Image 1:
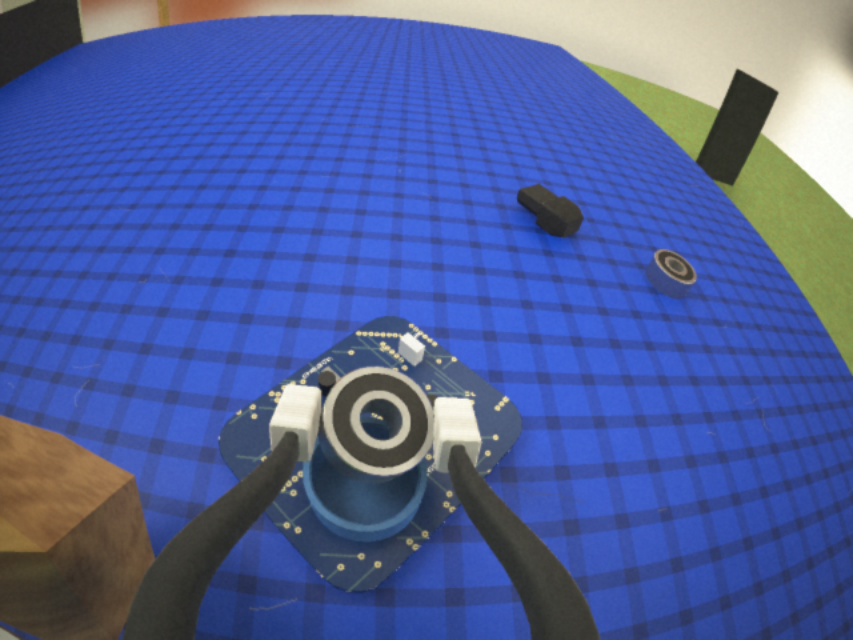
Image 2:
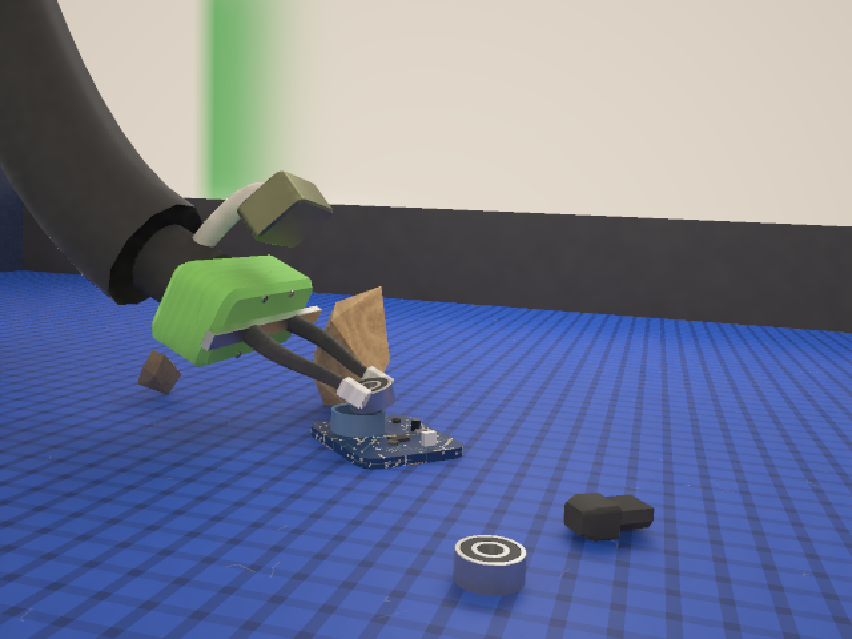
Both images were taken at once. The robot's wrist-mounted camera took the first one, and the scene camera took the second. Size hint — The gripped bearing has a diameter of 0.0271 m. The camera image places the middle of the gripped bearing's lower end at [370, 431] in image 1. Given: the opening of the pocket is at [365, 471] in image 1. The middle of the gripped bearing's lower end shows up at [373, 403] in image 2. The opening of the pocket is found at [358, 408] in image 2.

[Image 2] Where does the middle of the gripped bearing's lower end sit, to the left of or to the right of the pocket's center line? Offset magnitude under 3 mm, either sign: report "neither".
right
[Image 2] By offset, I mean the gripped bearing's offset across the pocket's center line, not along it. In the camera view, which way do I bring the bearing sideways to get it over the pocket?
To the left
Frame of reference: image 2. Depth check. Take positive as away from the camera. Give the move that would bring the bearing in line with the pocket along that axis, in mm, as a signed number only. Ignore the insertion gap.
+4
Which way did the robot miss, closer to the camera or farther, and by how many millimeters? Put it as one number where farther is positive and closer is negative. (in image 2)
-4 mm
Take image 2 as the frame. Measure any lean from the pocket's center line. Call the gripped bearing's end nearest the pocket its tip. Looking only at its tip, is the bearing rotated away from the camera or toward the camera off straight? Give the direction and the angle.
Away from the camera, 8°
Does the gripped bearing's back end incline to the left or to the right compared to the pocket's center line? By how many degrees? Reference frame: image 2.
left, 14°
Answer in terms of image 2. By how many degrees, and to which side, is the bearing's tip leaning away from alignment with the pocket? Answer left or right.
14 degrees, right
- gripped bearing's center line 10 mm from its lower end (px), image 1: [379, 421]
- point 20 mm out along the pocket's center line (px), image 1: [365, 438]
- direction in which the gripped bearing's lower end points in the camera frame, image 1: [-0.34, 0.48, 0.81]
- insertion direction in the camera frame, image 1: [-0.13, 0.66, 0.74]
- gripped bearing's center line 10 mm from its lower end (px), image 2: [369, 388]
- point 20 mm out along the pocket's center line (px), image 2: [359, 375]
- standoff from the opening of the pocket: 4 mm
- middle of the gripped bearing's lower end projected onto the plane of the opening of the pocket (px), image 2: [373, 411]
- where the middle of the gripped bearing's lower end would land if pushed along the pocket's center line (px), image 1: [369, 439]
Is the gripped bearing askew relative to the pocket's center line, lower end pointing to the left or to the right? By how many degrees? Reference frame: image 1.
left, 12°
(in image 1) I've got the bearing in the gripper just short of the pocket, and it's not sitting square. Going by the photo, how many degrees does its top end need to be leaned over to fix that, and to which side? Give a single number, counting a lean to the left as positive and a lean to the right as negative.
12°
